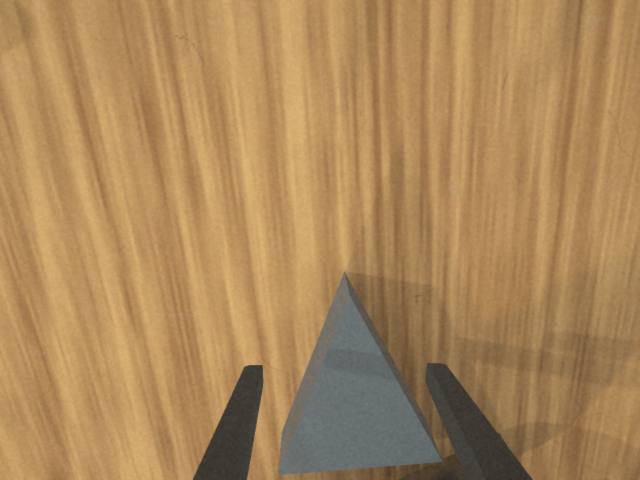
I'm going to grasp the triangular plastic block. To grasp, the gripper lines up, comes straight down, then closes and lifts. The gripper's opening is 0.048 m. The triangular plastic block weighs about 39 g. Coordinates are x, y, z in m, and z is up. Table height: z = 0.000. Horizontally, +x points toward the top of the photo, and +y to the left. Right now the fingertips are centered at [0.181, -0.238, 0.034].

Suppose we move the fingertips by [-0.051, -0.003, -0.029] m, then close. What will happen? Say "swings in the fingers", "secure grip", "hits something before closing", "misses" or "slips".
hits something before closing
